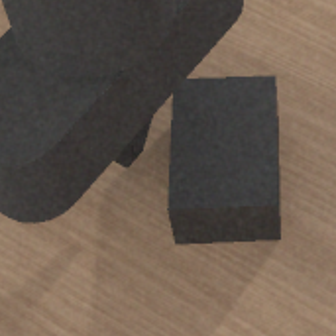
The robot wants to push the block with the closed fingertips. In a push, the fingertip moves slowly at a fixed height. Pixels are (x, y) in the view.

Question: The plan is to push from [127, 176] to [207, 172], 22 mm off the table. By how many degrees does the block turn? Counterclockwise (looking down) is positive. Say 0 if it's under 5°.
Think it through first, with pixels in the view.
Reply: In the view, it goes mostly right.
The center of mass is at [226, 158]. Projected to the push's height, it's at [224, 146].
The push's line passes below the center of mass.
Pushing right, below the center of mass, turns it counterclockwise.
Answer: 19
